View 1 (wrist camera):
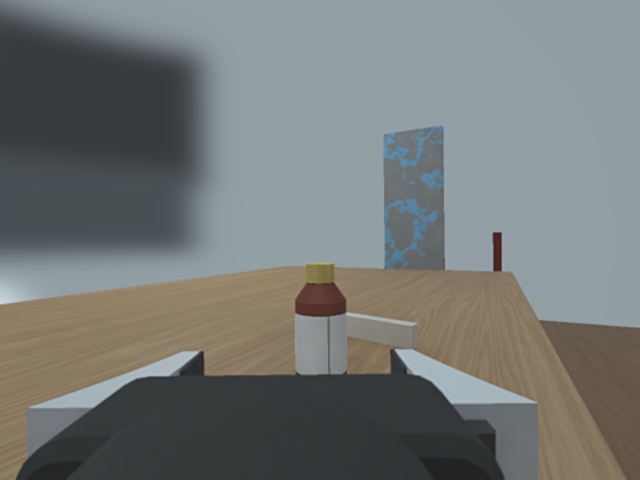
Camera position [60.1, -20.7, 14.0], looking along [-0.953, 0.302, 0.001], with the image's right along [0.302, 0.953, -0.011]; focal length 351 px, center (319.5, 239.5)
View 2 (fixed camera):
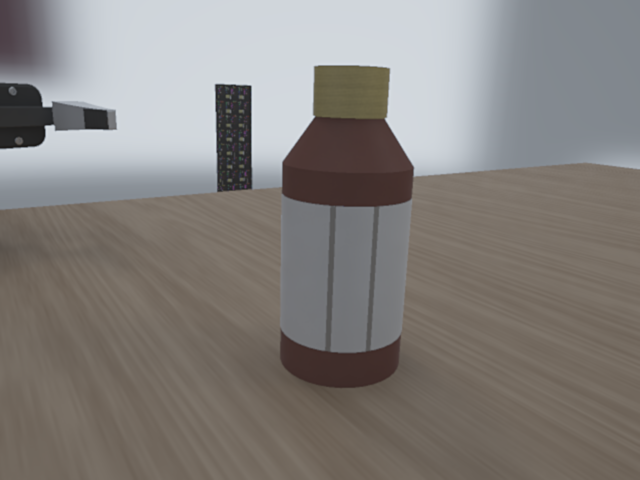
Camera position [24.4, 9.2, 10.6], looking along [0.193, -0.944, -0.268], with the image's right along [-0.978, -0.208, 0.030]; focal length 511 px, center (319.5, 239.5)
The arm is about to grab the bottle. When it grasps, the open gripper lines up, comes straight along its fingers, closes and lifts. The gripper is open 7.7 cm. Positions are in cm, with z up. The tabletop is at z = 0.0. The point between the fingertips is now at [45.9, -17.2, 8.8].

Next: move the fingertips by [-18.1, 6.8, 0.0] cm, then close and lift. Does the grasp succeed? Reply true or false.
true

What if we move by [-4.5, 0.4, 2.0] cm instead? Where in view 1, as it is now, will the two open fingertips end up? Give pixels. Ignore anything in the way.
[213, 299] and [355, 297]

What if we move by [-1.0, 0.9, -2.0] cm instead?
[226, 400] and [397, 398]

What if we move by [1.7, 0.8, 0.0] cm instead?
[226, 378] and [430, 376]

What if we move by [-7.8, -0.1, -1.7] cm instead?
[204, 351] and [327, 350]

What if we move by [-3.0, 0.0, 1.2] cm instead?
[205, 321] and [359, 320]

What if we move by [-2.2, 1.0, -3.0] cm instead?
[226, 410] and [386, 408]

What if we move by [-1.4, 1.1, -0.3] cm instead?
[230, 360] and [396, 358]

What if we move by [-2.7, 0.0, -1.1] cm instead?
[205, 371] and [363, 369]
